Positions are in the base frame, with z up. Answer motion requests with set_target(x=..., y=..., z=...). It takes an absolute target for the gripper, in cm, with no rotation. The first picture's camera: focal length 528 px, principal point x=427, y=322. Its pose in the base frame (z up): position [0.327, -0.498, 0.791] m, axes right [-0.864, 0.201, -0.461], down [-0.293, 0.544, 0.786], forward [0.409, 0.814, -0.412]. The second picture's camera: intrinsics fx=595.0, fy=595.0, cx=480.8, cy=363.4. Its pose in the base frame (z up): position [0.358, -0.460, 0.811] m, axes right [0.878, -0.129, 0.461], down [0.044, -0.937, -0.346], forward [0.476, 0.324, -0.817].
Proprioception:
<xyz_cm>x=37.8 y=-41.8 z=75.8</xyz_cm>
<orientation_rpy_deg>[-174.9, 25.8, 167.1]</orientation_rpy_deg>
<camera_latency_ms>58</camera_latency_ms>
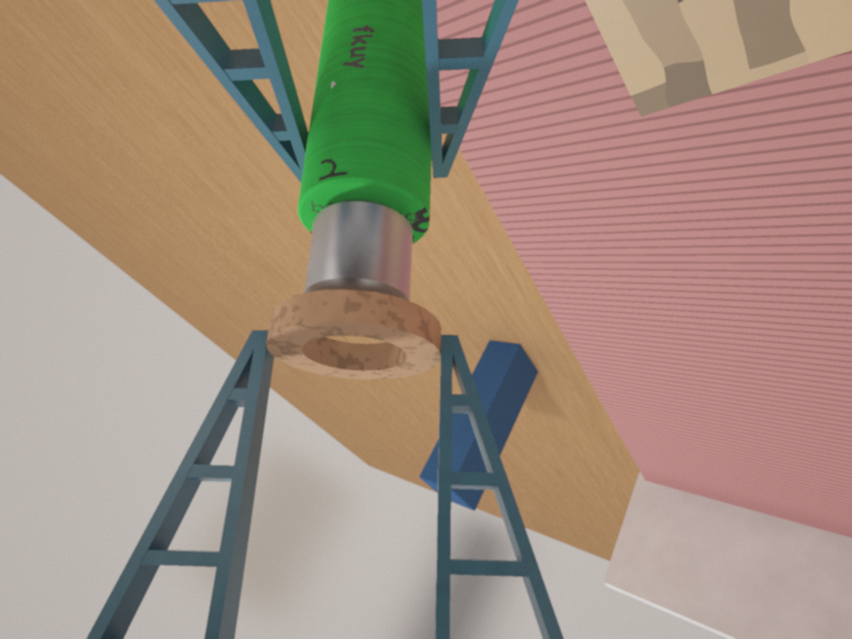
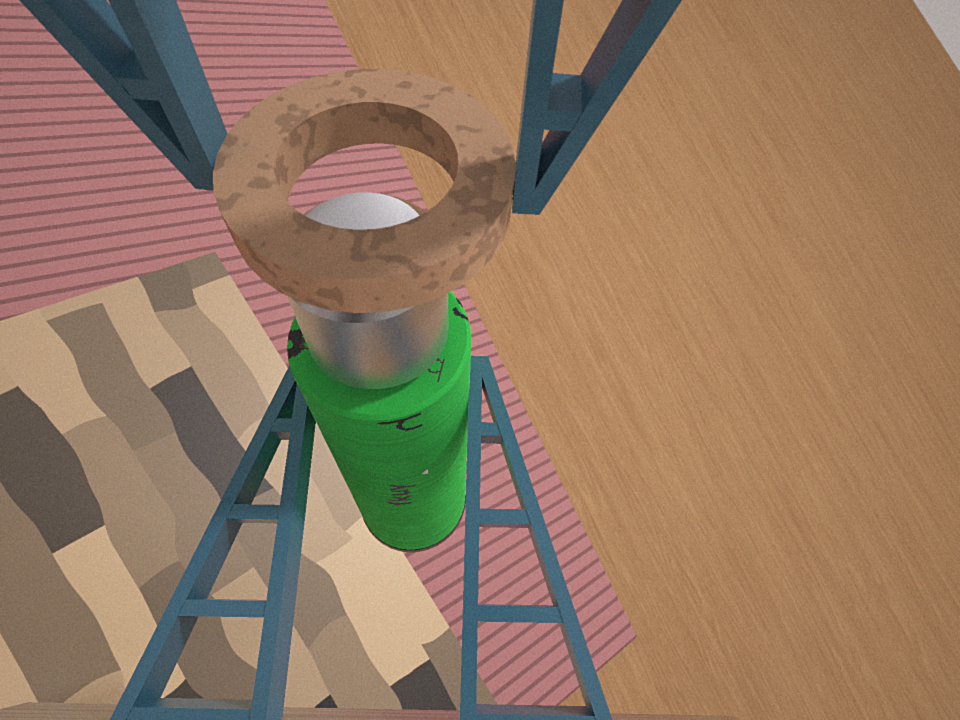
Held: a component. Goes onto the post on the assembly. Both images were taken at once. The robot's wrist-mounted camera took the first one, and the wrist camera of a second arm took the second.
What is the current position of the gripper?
x=37.8 y=-41.8 z=75.8

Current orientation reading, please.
[-174.9, 25.8, 167.1]

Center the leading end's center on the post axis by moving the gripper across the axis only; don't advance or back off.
set_target(x=37.6, y=-42.4, z=75.8)
